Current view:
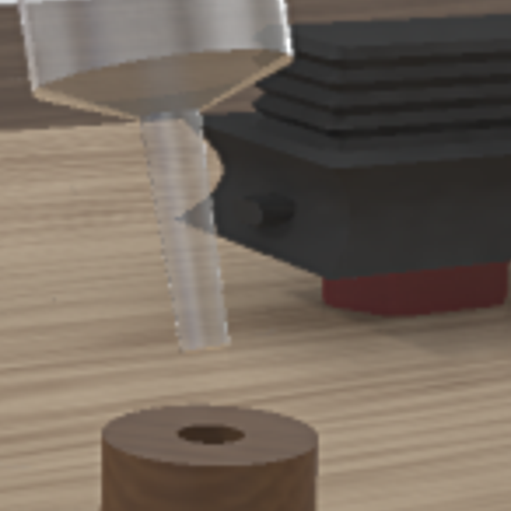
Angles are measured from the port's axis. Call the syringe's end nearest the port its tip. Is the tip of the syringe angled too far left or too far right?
Too far right

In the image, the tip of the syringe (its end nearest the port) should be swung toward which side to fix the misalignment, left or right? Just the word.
left

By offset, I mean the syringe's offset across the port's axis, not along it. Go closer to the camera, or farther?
Farther.

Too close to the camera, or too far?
Too close.

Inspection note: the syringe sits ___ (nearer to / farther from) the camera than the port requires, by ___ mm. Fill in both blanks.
Nearer to, 3 mm

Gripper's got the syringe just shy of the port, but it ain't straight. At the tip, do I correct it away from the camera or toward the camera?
Away

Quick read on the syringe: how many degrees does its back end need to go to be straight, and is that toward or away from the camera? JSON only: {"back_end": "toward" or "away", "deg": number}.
{"back_end": "toward", "deg": 17}

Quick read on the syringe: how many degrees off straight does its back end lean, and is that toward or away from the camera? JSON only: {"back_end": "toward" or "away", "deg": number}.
{"back_end": "away", "deg": 17}
